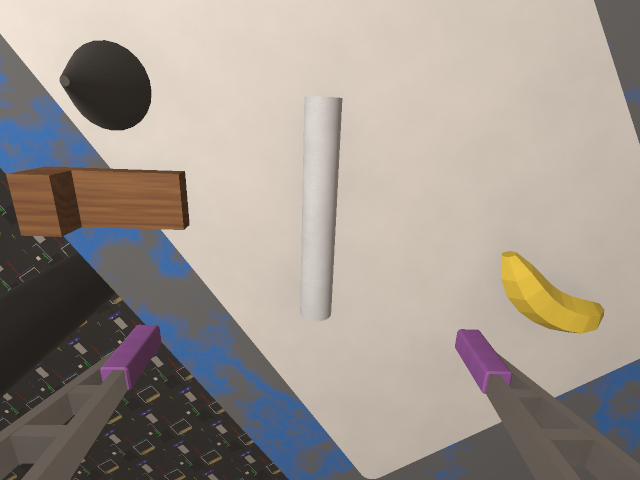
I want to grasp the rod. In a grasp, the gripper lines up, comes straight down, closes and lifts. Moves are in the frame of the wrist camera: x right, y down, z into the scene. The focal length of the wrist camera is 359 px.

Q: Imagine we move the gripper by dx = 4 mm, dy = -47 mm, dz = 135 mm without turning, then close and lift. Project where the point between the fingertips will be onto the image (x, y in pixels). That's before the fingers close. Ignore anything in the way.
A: (320, 219)

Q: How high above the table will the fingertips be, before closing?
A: 25 mm

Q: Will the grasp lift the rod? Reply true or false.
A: false
